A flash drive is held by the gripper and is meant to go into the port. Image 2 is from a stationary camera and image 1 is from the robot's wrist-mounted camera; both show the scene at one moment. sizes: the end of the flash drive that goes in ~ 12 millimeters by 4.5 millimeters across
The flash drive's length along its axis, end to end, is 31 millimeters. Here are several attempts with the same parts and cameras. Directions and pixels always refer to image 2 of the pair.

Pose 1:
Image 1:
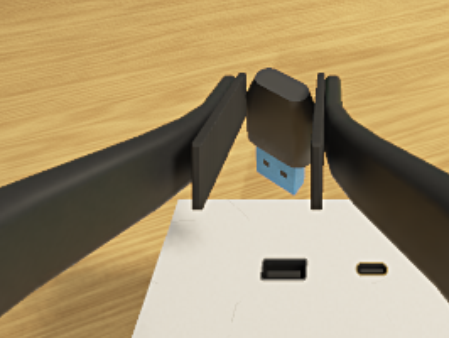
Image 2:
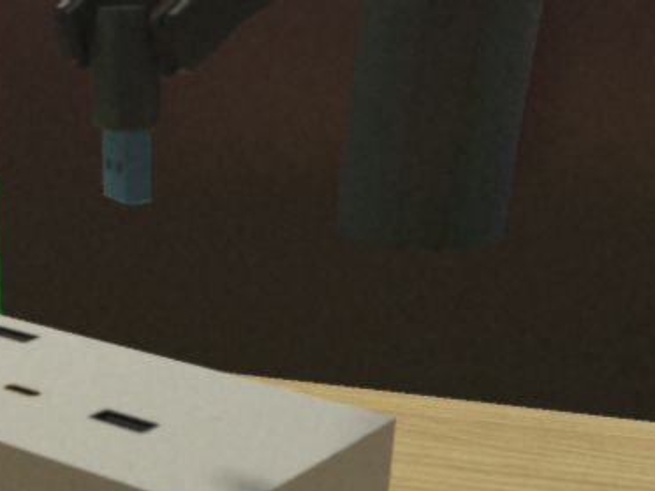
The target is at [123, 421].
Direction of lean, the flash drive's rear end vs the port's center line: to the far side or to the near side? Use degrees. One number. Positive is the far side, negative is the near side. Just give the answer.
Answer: +4

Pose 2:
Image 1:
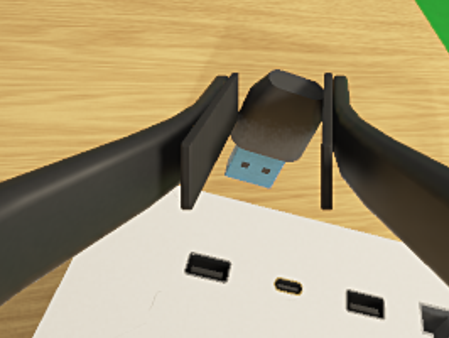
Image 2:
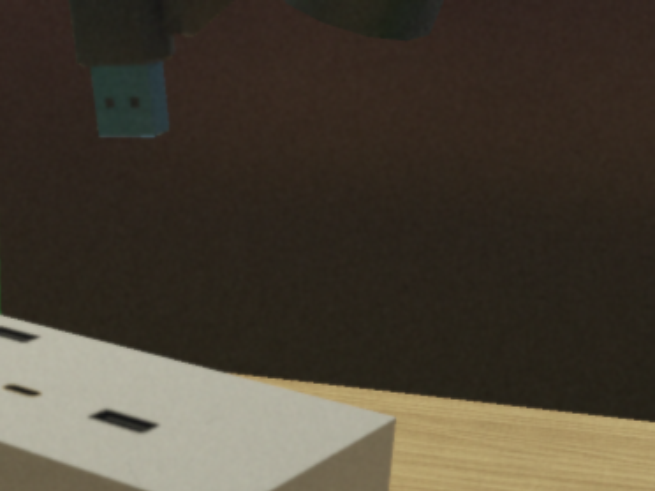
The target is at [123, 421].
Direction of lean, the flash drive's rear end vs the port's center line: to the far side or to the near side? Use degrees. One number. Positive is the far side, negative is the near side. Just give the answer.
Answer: -1

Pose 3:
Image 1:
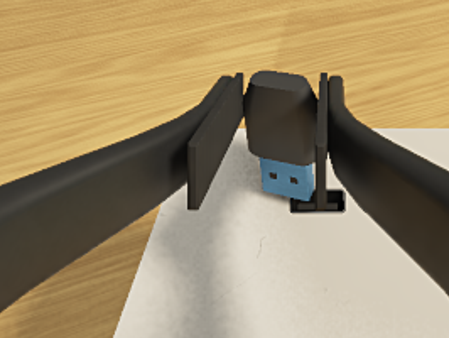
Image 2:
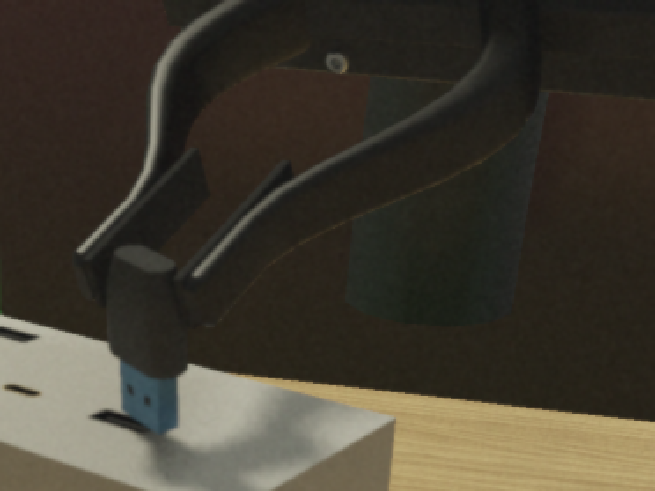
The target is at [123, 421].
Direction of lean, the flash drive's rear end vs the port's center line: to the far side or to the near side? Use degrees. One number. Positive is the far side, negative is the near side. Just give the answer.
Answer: -7

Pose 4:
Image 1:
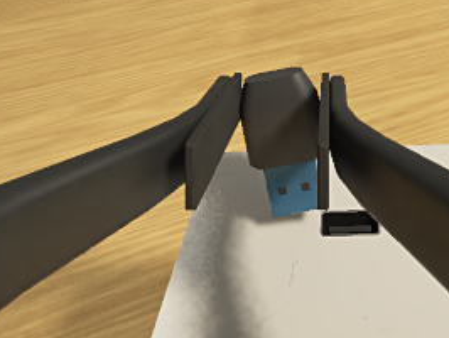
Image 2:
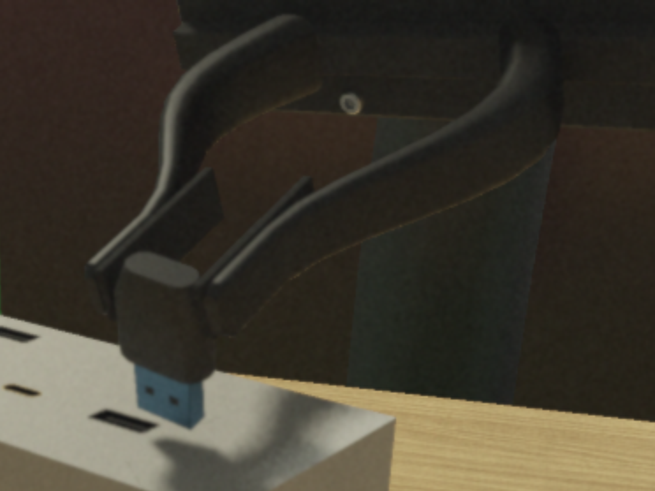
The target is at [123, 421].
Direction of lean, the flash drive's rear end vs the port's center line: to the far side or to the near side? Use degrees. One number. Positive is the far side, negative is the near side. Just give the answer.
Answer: -20
